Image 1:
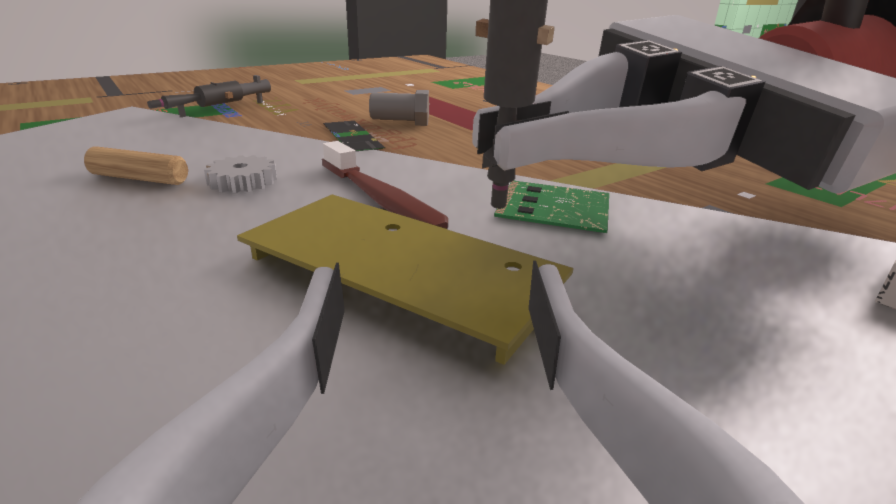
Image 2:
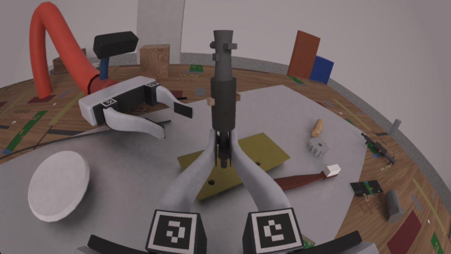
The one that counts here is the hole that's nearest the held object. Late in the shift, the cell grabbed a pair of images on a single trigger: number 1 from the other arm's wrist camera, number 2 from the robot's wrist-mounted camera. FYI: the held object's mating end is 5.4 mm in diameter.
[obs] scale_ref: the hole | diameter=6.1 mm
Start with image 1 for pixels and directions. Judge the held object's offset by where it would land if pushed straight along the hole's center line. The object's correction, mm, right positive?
7 mm

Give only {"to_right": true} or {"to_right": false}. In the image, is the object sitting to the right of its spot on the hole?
{"to_right": false}

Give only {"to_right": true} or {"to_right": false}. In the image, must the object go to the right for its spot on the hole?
{"to_right": true}

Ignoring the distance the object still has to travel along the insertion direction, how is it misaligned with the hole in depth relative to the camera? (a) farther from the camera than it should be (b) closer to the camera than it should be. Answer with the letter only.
a

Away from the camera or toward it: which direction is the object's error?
Away from the camera.

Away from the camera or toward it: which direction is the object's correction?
Toward the camera.

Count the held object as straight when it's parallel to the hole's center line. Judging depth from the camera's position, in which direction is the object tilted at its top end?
Toward the camera's position
